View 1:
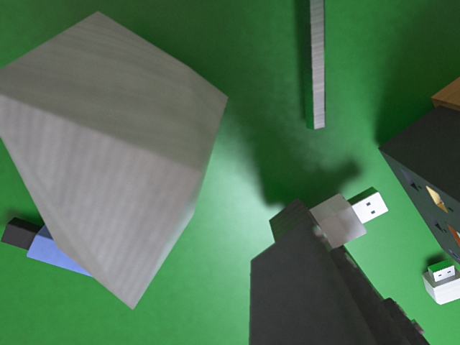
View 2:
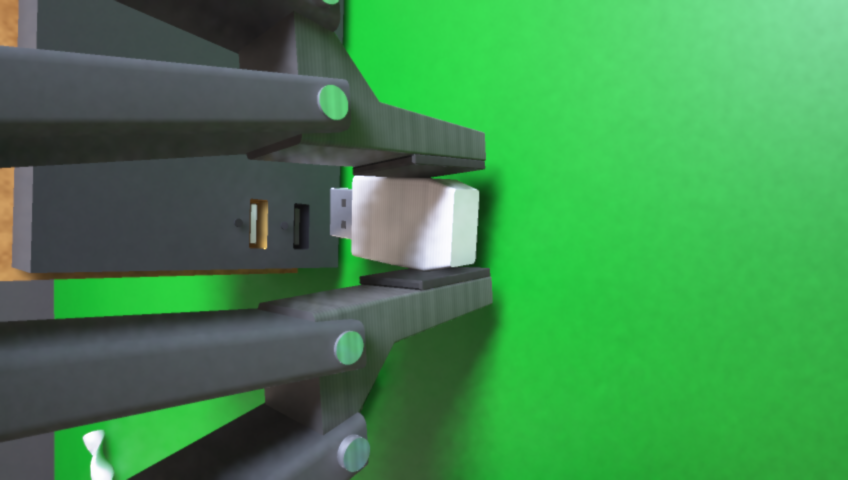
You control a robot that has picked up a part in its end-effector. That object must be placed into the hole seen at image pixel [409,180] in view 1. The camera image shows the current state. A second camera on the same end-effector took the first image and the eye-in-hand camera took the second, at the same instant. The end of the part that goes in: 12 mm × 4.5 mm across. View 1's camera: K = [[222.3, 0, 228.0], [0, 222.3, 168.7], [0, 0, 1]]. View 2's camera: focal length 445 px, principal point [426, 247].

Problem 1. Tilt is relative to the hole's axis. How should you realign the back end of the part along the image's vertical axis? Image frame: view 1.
Tilt it down
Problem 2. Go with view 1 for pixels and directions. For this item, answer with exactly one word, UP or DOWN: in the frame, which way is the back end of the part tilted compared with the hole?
UP
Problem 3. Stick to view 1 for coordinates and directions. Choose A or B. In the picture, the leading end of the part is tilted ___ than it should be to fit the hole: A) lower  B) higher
A
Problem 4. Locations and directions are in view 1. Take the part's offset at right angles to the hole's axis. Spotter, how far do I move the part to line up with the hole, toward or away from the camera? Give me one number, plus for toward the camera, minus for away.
+4.6 mm
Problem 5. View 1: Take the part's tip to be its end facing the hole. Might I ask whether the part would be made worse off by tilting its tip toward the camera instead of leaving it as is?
No
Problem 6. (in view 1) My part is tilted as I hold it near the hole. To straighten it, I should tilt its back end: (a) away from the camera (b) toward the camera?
a
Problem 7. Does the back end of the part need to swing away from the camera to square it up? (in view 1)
Yes
